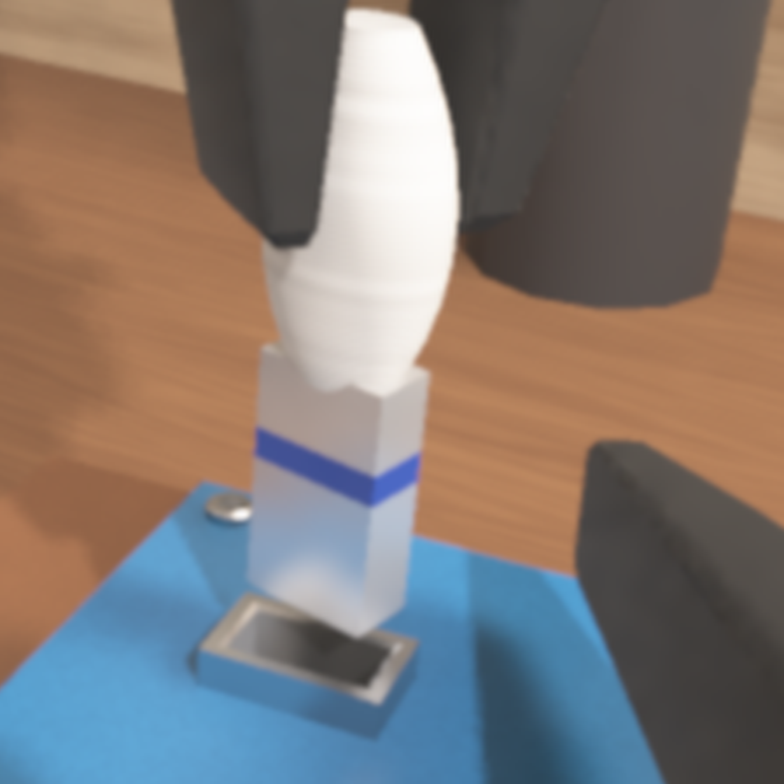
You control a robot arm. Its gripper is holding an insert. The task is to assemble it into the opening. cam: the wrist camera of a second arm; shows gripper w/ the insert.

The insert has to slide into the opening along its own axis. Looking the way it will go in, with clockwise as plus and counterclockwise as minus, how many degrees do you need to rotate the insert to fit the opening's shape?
-17°

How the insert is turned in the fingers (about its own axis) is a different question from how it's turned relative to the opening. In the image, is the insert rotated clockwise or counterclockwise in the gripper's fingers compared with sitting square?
counterclockwise

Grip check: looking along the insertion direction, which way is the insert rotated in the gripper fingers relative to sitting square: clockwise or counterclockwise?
Counterclockwise

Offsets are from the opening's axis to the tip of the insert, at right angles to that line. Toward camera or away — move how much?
2.6 mm toward the camera.

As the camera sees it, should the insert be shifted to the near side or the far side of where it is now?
the near side

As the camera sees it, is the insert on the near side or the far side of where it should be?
the far side

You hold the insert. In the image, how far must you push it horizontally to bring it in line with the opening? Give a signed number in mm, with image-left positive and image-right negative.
+0.8 mm

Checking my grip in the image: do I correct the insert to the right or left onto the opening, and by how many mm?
Left, 0.8 mm
